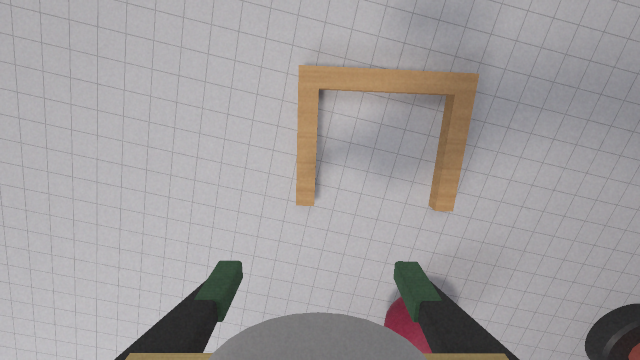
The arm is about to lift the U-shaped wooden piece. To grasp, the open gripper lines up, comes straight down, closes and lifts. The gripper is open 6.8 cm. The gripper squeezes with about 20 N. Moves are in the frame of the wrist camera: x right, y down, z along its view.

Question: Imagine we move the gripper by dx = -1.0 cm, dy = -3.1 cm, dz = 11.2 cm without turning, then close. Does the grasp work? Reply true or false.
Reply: true

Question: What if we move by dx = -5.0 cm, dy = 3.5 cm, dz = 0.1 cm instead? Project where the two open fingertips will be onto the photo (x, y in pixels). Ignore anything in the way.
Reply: (134, 345) and (284, 345)

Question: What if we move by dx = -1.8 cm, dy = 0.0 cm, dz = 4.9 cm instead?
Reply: (238, 242) and (344, 243)
